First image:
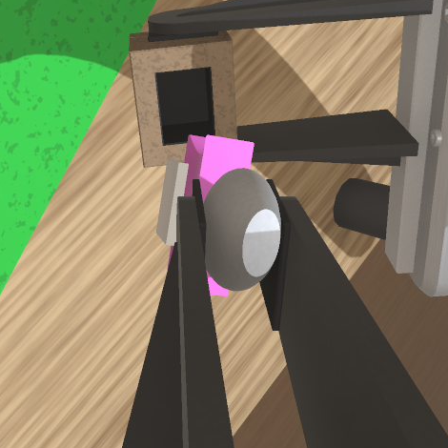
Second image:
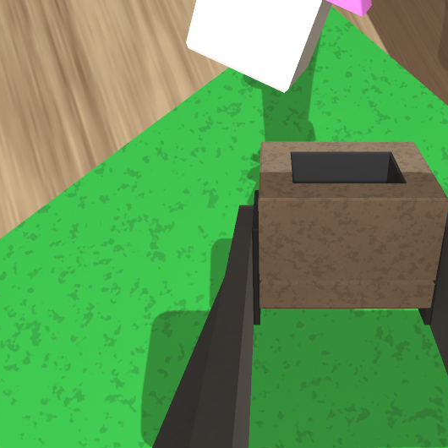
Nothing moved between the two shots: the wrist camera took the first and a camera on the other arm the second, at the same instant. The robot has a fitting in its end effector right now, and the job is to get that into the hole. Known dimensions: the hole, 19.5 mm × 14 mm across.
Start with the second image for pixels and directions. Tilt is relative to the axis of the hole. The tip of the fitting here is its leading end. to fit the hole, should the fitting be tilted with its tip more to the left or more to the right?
right
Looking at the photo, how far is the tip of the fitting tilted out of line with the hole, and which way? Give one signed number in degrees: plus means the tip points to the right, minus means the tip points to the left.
-19°
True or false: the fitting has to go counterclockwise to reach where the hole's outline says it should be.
True.
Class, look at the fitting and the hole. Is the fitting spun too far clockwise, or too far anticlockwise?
clockwise
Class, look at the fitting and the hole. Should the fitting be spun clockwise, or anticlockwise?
anticlockwise
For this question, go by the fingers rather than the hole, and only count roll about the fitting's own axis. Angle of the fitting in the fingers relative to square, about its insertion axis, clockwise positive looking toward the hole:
+9°
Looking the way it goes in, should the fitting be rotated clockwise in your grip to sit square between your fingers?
No
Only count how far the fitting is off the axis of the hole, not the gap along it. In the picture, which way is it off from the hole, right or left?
left
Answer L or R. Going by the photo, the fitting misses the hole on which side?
L
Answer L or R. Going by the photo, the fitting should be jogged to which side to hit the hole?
R
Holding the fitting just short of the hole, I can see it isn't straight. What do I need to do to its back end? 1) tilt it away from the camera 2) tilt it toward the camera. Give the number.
1
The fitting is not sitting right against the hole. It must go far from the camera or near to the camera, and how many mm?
Near to the camera, by 1.8 mm.
